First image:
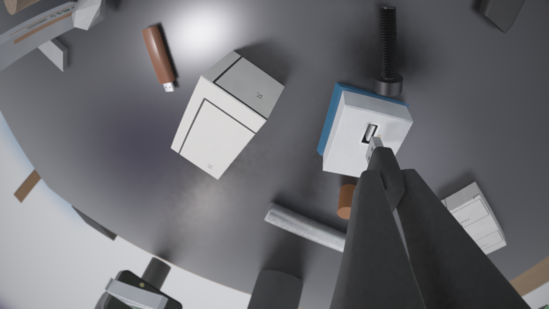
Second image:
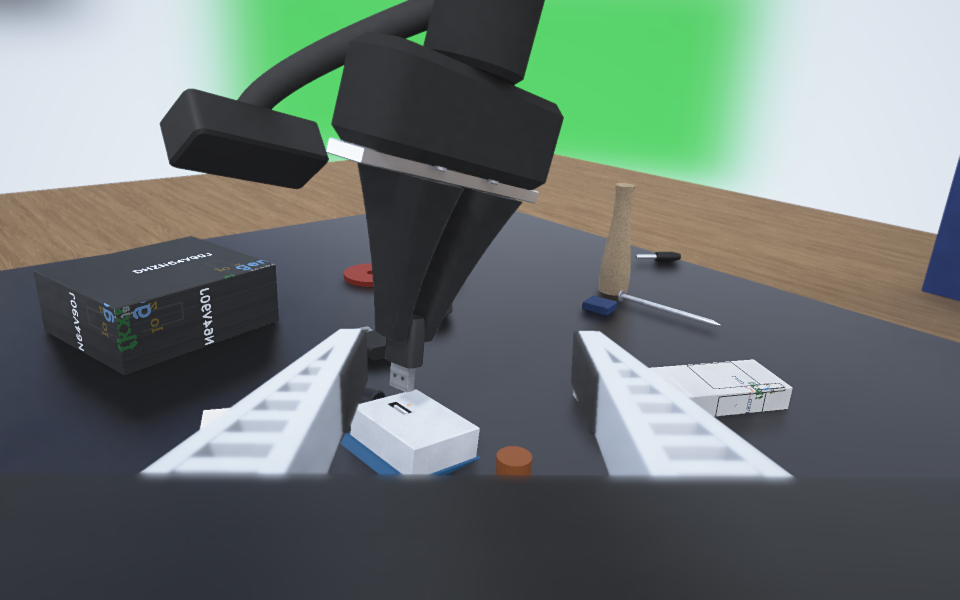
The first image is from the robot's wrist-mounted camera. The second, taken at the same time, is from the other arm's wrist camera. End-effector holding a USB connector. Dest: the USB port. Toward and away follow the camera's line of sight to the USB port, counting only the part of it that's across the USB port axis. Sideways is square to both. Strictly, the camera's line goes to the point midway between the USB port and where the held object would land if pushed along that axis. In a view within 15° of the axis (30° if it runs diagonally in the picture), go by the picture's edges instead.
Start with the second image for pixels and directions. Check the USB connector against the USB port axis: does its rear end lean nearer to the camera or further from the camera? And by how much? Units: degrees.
further, 6 degrees

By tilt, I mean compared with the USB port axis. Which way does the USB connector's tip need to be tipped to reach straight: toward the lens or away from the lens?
Away from the lens, by 6°.

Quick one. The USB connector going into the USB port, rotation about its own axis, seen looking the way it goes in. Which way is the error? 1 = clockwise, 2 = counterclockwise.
2

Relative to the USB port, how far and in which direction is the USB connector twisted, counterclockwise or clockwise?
It's twisted 5° counterclockwise.

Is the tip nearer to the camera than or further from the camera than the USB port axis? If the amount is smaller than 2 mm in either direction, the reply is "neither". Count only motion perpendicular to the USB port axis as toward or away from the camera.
neither

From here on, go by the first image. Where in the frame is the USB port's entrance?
[369, 134]

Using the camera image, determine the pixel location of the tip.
[372, 146]

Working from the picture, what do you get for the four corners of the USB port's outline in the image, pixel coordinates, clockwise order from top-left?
[368, 123], [378, 125], [369, 144], [360, 142]

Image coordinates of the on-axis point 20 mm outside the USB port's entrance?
[374, 161]

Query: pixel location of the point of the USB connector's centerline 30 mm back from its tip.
[387, 193]

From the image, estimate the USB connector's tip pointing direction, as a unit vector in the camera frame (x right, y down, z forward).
[0.12, -0.62, 0.78]

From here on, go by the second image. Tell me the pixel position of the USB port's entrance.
[399, 408]

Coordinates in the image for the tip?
[401, 388]

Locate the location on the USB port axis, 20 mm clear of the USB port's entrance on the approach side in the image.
[403, 367]

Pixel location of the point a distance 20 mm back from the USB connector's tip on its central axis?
[404, 345]

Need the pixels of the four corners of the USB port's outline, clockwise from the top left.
[387, 403], [396, 401], [412, 412], [403, 414]

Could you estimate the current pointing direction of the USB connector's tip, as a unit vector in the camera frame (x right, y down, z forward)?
[-0.09, 0.98, 0.20]

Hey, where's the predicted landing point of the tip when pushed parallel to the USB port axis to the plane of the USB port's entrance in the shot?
[399, 407]

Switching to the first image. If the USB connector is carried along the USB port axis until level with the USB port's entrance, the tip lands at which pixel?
[369, 133]

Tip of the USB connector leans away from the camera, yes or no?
Yes
